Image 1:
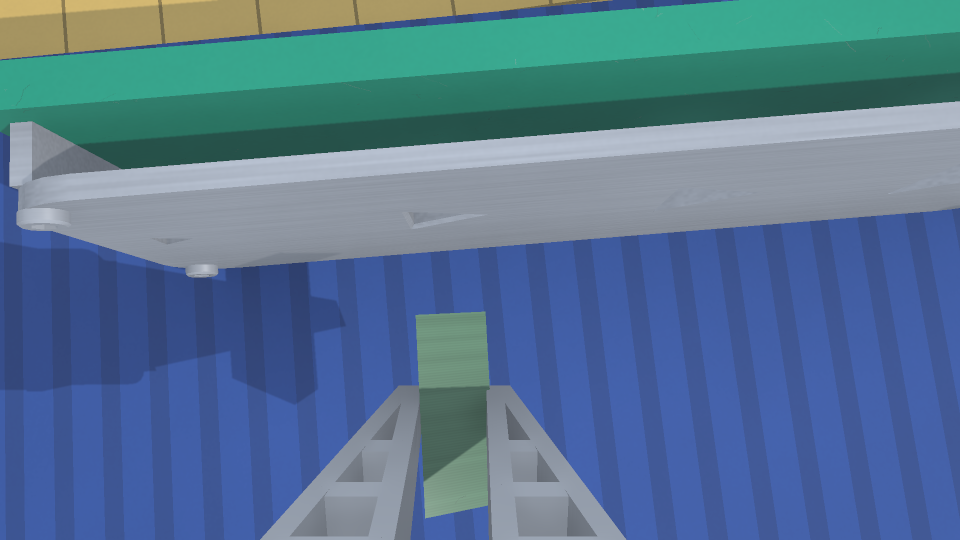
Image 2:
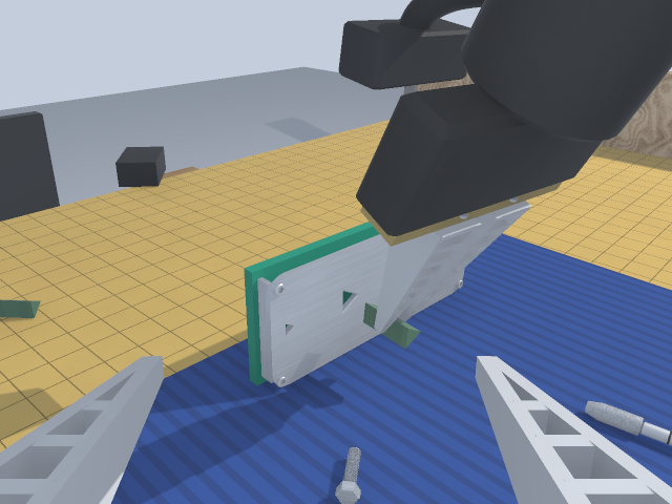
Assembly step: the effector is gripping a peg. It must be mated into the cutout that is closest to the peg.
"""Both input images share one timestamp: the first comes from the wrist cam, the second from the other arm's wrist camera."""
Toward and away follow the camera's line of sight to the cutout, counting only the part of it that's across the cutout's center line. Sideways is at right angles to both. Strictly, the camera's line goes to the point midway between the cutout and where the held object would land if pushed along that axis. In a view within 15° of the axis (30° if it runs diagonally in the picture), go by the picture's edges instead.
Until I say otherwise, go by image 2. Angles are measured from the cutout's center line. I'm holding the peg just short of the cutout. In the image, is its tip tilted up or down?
Up
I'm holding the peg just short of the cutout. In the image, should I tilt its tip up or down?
Down
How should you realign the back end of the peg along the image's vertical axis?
Tilt it up
